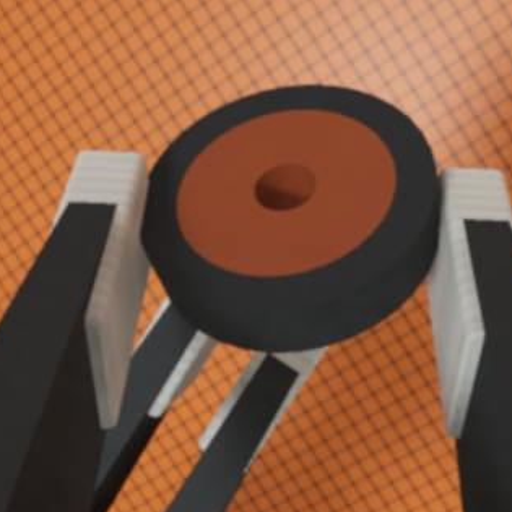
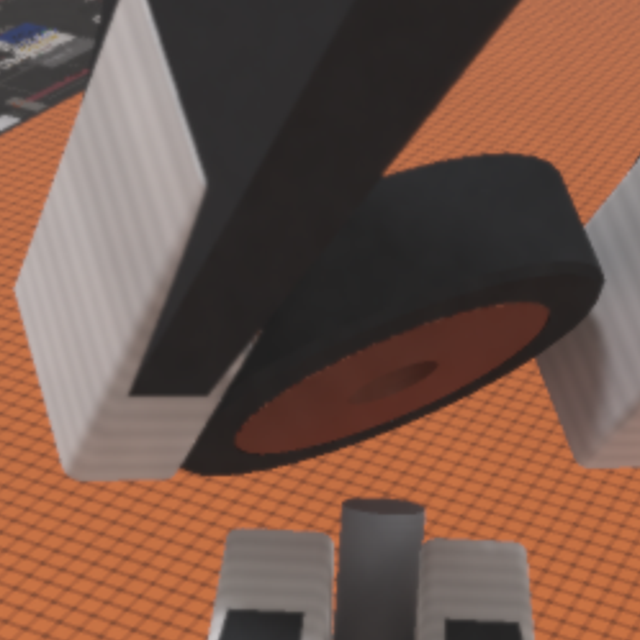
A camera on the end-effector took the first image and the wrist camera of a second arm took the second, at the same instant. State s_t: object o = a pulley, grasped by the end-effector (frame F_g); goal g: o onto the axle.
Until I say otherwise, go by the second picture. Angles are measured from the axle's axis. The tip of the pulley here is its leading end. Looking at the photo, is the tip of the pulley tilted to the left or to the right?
To the right.

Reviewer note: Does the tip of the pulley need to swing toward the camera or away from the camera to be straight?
The tip needs to swing 21° away from the camera.

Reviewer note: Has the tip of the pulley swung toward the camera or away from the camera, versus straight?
The tip has swung 21° toward the camera.

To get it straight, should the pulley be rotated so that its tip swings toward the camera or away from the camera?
Away from the camera
